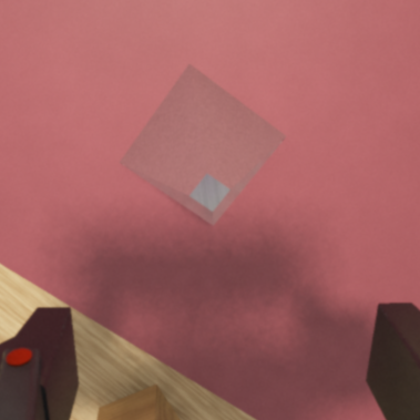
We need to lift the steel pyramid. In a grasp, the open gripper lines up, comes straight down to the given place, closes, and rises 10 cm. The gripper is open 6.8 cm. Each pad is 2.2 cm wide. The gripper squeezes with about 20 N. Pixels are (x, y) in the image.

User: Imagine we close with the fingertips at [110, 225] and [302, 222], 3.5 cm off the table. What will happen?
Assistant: It slips out as the fingers close.
